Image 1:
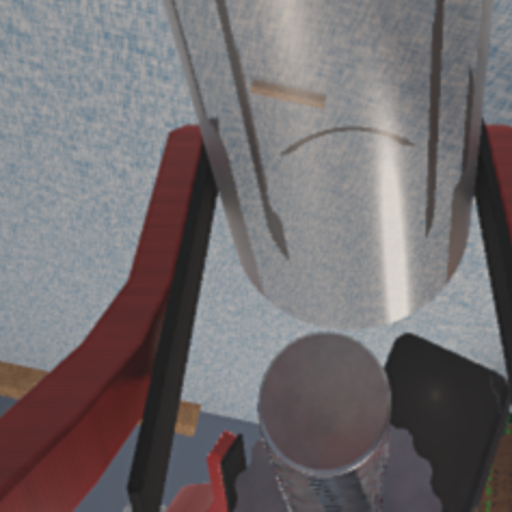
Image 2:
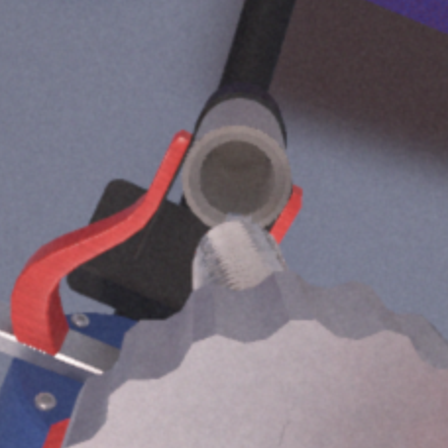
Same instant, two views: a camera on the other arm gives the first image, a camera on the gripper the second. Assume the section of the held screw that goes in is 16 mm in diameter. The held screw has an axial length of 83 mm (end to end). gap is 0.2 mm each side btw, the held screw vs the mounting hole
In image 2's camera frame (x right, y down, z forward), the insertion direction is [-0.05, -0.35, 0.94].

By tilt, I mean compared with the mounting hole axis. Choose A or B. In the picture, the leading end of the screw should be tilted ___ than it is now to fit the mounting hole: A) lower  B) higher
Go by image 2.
B
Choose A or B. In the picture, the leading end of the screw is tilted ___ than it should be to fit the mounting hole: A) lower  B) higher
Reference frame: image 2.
A
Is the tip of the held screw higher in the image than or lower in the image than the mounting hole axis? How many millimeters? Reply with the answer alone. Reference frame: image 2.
9 mm lower
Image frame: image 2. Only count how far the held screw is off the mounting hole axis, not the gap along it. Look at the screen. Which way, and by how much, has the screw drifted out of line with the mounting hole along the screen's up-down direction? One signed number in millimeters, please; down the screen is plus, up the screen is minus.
+9 mm
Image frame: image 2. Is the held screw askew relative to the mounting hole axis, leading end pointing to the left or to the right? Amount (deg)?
4.0° left
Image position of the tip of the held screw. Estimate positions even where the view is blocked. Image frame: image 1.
(324, 398)
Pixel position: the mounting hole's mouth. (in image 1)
(350, 211)
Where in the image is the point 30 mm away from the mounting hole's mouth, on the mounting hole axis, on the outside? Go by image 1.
(362, 339)
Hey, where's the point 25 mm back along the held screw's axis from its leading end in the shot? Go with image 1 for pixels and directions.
(329, 451)
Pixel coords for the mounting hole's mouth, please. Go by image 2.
(237, 180)
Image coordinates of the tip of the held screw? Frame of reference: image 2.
(237, 261)
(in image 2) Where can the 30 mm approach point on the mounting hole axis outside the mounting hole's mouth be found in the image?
(234, 217)
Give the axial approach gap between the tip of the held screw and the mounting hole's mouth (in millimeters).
28
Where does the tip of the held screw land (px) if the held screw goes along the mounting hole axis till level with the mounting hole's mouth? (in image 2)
(239, 221)
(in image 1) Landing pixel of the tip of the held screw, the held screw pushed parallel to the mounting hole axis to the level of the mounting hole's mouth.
(303, 287)
